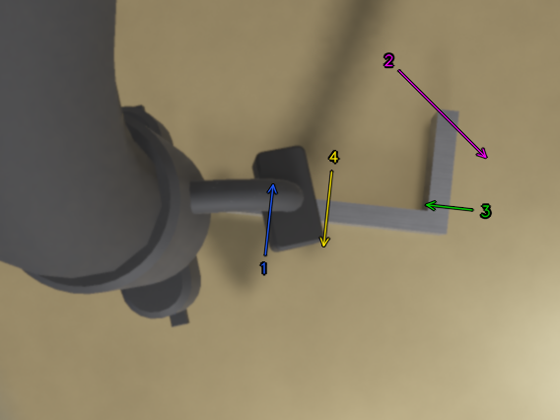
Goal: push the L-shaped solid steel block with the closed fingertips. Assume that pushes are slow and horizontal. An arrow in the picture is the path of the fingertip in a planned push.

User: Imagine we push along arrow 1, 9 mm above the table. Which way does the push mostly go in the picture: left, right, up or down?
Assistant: up

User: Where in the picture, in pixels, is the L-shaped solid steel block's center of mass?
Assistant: [361, 197]

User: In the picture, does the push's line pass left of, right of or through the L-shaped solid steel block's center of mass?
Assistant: Left of it

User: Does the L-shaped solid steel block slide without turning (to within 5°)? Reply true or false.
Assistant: false
